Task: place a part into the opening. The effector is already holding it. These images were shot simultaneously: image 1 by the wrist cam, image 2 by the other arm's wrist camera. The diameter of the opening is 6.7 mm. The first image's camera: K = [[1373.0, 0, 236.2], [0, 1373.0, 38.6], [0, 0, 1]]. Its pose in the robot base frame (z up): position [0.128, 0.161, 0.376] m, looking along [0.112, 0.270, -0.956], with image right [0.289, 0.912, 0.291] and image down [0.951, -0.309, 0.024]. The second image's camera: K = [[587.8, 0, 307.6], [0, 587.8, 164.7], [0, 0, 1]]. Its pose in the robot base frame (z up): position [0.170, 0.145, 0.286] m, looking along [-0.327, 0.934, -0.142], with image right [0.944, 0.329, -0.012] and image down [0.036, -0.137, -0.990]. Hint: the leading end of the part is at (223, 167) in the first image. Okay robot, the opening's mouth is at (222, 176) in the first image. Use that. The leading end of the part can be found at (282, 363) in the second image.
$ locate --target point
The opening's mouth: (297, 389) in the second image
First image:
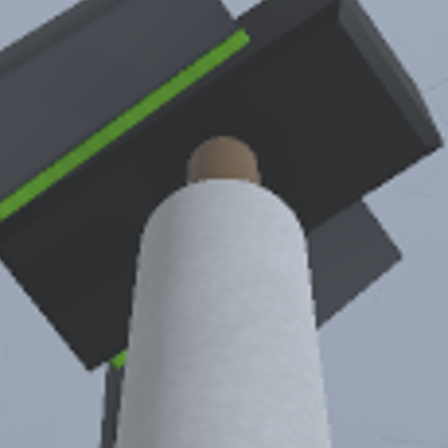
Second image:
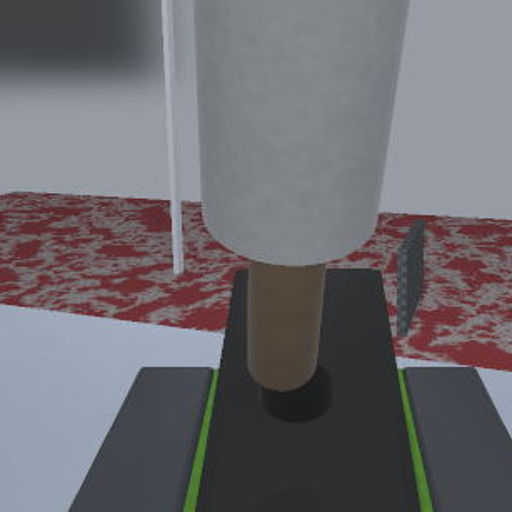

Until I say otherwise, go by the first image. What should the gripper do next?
Tilt the part's back end 4° toward the viewer, pivoting on its tip. Move the part 1.6 mm away from the viewer. Then slide it straight in.
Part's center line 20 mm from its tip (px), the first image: (223, 277)
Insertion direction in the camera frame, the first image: [0.00, -0.25, 0.97]
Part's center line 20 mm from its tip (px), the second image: (292, 164)
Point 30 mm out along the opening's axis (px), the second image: (292, 56)
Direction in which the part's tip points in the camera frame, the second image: [-0.06, 0.85, 0.52]
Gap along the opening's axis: 2.2 mm
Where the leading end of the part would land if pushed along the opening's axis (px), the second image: (282, 380)
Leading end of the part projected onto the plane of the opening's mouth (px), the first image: (223, 159)
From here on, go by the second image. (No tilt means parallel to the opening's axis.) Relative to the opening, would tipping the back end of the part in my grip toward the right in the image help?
No
